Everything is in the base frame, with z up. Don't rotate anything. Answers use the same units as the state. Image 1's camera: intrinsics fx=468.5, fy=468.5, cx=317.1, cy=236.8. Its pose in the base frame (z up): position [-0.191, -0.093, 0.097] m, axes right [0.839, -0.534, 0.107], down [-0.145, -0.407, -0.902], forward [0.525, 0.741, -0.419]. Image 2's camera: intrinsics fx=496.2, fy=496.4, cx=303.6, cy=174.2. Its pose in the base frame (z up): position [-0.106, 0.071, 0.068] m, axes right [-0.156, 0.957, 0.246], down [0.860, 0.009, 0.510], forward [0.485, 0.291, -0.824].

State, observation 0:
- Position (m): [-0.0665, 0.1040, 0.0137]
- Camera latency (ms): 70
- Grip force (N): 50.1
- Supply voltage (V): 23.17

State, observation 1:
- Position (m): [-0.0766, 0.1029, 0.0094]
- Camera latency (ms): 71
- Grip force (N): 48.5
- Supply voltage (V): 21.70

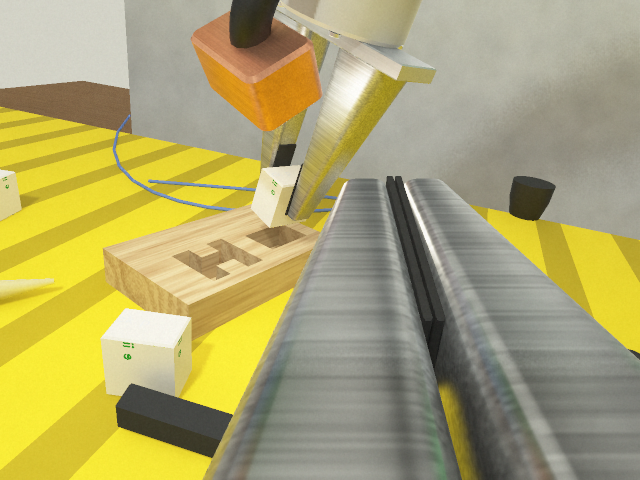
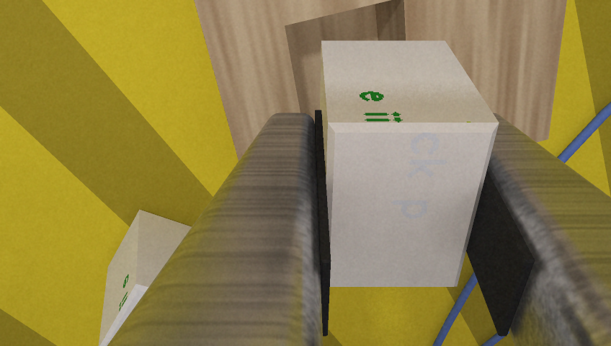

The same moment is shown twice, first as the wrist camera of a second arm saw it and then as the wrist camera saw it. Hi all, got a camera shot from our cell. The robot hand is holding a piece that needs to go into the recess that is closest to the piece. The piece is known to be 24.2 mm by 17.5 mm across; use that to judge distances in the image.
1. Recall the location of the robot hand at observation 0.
[-0.0665, 0.1040, 0.0137]
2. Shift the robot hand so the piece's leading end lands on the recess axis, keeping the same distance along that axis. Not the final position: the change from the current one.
[0.0001, 0.0005, 0.0000]
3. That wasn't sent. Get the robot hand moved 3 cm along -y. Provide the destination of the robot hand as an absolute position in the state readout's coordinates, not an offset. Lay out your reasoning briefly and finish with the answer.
Now at [-0.0766, 0.1029, 0.0094]
Move by [0.0000, -0.0300, 0.0000]
x: -0.0766 + 0.0000 = -0.0766
y: 0.1029 - 0.0300 = 0.0729
z: 0.0094 + 0.0000 = 0.0094
So: [-0.0766, 0.0729, 0.0094]
